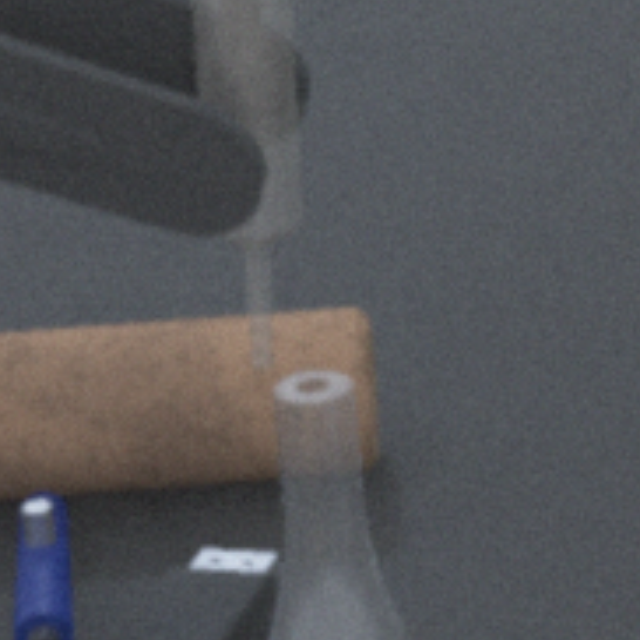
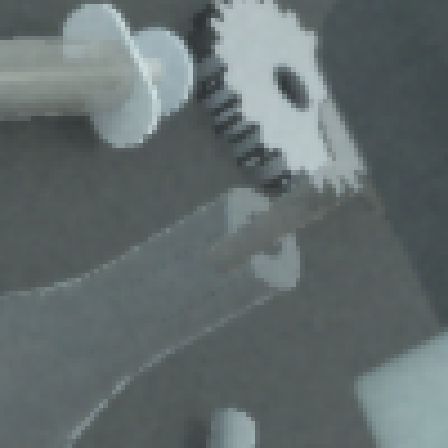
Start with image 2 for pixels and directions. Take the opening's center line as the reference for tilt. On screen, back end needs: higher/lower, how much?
Lower, 3°
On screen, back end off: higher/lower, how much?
Higher, 3°
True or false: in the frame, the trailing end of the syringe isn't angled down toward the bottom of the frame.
True
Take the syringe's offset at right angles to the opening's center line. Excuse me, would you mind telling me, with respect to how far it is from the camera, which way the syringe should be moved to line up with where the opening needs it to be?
Farther from the camera
